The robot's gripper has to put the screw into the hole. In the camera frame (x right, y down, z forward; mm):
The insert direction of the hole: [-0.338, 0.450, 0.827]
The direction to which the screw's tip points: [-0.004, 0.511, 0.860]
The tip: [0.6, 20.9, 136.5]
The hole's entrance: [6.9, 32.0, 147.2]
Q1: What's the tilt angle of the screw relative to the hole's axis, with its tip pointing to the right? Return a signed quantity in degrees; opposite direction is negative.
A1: 20

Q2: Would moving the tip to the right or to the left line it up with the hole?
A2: right

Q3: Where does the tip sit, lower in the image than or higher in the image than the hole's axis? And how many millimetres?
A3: higher, 4.6 mm

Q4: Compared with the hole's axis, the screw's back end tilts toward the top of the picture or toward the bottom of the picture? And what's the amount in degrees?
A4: up, 2°
